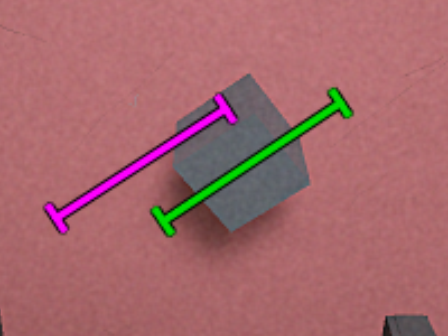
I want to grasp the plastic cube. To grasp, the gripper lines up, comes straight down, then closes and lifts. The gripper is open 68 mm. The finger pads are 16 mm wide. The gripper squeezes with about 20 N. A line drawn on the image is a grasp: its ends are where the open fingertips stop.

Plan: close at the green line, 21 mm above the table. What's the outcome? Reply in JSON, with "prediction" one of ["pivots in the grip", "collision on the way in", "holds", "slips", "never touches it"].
{"prediction": "holds"}
